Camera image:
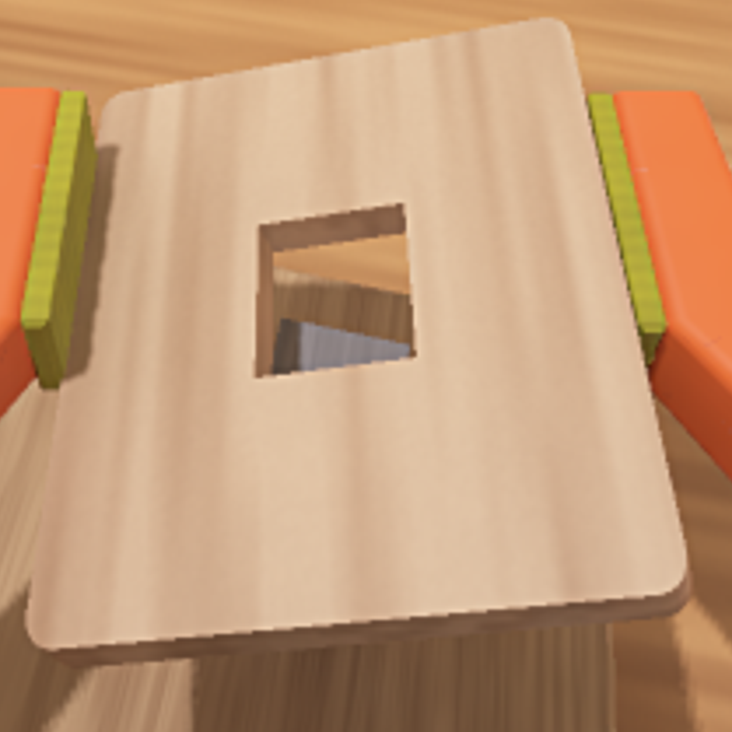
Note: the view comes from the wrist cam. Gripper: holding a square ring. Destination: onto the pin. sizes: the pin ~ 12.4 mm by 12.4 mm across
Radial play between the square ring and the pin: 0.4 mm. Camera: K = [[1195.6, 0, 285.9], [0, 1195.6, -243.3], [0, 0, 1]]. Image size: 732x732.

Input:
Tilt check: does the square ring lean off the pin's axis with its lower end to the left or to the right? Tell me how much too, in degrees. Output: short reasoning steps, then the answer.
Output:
Lower end at (346, 314)
10 mm back along its center line: (315, 255)
If it were straight, that would be at (357, 249)
The difference has a component of 40.1 px to the left
At about 12.6 px/mm, that's 40.1 / 12.6 = 3.2 mm
Its tail end leans asin(3.2 / 10) = 19° that way, so its lower end points to the right
Final answer: right, 19°

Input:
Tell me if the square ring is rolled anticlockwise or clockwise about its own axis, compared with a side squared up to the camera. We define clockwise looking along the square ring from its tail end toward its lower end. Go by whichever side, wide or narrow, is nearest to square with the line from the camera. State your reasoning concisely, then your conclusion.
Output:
Across its lower end, its midline runs from (90, 349) to (624, 276)
Square to the camera, that would run from (99, 468) to (575, 172)
So it's rolled about 25° clockwise
Final answer: clockwise

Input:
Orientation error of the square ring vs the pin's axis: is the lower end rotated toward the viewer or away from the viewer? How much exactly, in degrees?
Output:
away, 5°

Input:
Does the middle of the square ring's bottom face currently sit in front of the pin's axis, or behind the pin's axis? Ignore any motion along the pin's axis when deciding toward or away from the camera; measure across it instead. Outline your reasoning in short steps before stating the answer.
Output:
Lower end at (346, 314), pin at (334, 396)
Gap along the axis ≈ 12.7 mm
Pushed straight on, it lands at (335, 387)
Its miss has a component of 9.2 px away from the viewer
Scale that way ≈ 11.13 px/mm
Offset = 9.2 / 11.13 = 0.8 mm
Final answer: behind

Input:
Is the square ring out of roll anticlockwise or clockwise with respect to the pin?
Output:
anticlockwise

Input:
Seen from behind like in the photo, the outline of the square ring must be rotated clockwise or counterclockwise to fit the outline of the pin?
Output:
clockwise
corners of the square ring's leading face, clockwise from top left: (121, 122), (572, 44), (701, 616), (47, 672)
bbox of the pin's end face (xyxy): [253, 317, 409, 484]
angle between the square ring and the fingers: 91°
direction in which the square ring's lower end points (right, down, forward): [0.28, 0.75, 0.59]
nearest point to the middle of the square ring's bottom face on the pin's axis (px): (345, 324)
